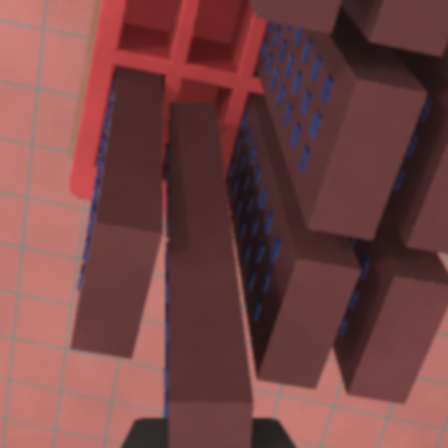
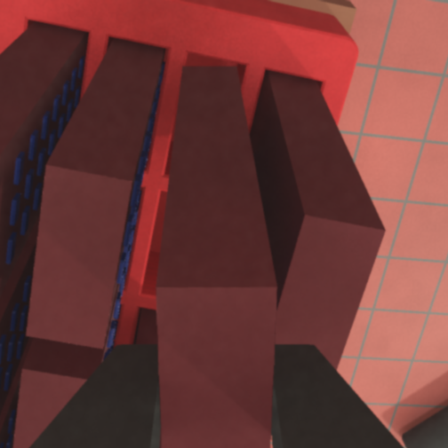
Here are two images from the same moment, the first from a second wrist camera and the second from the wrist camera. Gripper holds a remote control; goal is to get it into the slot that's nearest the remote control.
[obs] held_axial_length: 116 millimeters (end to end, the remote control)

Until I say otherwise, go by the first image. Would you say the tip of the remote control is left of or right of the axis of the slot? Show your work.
Tip at (191, 151), slot at (195, 135)
Gap along the axis ≈ 8.9 mm
Pushed straight in, it lands at (190, 138)
Its miss has a component of 5.4 px left
Scale that way ≈ 3.26 px/mm
Offset = 5.4 / 3.26 = 1.7 mm
=> left
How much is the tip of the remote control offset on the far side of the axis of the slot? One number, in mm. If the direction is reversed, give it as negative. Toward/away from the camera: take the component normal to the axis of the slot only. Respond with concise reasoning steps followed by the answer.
The first image: tip at (191, 151), slot at (195, 135)
The second image: tip at (209, 128), slot at (203, 122)
Let g be the gap along the axis, d the offset away from the first image's camera, and s the offset to the right in the first image
s ≈ -1.6 mm
In the first image it looks 4.6 mm out along the axis: 0.42 g + 0.91 d + 0.01 s = 4.6
In the second image it looks 1.6 mm out along the axis: 0.3 g - 0.94 d + 0.12 s = 1.6
Solving: g = 8.9 mm, d = 0.9 mm
=> +0.9
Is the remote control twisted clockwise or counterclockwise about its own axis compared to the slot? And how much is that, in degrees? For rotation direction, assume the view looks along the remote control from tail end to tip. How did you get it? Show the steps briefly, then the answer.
Across its tip, its midline runs from (168, 151) to (213, 151)
Matched to the slot, that would run from (169, 147) to (213, 155)
So it's rolled about 12° counterclockwise
=> counterclockwise, 12°
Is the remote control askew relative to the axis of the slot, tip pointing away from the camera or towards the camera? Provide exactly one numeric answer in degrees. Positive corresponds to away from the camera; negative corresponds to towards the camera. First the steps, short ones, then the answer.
If it were straight, the remote control would be seen about 26° from end-on
It's seen about 28° from end-on
Its tail end leans 28 - 26 = 2° away from the camera, so its tip points towards the camera
=> -2
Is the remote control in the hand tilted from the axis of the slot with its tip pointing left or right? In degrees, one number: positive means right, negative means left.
+1
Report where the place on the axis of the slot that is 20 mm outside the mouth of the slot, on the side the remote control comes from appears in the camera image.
(198, 164)
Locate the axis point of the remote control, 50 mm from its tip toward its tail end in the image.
(196, 247)
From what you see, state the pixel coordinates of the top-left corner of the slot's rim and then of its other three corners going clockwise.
(182, 79), (233, 89), (207, 188), (159, 179)
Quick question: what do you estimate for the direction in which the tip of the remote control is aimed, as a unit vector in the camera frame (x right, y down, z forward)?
[0.01, -0.45, 0.89]
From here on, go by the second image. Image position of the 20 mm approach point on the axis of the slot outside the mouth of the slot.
(203, 147)
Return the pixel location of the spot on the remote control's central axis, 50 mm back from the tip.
(211, 200)
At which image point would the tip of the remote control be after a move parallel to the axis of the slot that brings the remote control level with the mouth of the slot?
(209, 118)
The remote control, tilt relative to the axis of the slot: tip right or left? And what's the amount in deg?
0°
